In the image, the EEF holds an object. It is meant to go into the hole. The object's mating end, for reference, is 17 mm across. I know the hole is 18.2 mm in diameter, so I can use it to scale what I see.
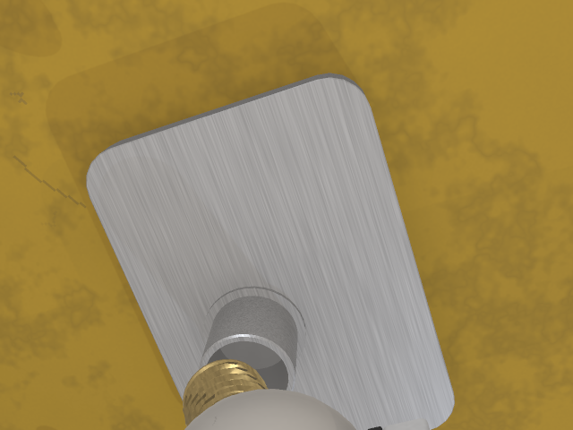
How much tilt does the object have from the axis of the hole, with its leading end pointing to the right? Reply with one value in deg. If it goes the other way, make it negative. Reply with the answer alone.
-16
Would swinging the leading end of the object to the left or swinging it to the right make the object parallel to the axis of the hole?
right
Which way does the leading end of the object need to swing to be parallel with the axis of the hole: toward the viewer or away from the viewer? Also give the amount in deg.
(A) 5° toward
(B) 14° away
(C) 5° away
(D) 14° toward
D
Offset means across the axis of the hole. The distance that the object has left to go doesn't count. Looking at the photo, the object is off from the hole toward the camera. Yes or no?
Yes
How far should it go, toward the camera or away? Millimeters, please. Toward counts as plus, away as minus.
-2 mm
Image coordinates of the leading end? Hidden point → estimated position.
[223, 397]
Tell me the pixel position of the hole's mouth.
[246, 377]
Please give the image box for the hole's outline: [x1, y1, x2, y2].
[204, 341, 288, 412]
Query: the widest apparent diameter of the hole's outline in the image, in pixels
84
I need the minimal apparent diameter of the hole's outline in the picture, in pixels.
71
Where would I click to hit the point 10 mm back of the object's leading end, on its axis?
[233, 421]
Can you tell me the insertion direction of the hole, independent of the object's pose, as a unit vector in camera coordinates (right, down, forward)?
[0.05, -0.34, 0.94]
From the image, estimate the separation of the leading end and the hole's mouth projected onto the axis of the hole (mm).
11
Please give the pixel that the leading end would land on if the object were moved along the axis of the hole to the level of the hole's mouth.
[231, 366]
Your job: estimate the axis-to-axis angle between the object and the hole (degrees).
21
